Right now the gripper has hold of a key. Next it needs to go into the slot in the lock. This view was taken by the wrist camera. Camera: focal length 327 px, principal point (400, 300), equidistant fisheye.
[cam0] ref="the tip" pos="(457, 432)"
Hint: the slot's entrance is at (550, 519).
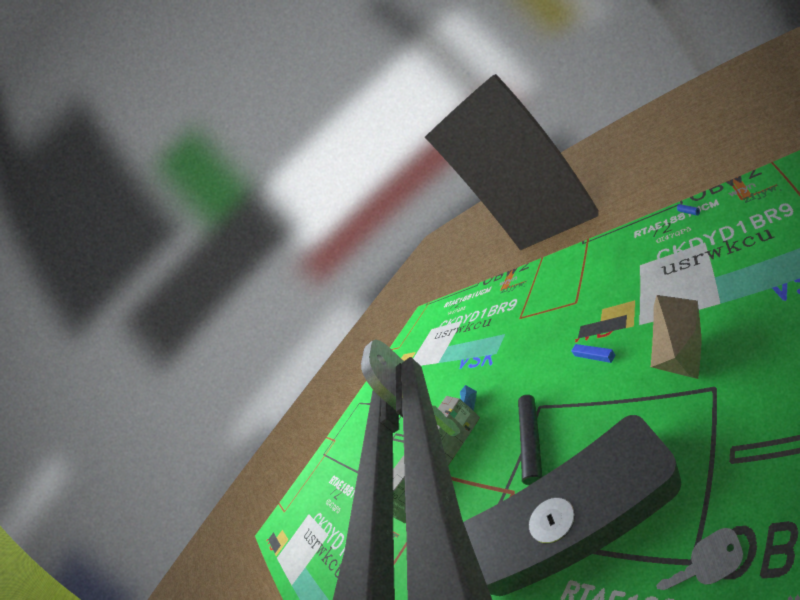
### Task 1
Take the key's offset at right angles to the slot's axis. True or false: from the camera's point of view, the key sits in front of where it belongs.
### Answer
True
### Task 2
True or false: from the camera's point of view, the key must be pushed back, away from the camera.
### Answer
True
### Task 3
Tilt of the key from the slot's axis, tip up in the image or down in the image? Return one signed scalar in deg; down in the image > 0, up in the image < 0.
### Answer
0
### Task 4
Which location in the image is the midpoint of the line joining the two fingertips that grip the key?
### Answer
(397, 374)
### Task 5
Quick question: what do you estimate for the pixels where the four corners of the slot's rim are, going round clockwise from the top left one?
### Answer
(546, 515), (551, 513), (555, 523), (550, 526)
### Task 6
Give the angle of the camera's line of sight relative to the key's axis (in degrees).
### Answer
53 degrees
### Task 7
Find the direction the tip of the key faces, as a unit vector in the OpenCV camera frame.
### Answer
[0.68, 0.69, 0.24]
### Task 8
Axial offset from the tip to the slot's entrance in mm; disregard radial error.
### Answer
86.7 mm
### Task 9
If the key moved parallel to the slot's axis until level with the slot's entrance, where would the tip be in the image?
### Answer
(558, 512)
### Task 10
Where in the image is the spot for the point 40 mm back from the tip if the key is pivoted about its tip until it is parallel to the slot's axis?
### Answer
(372, 358)
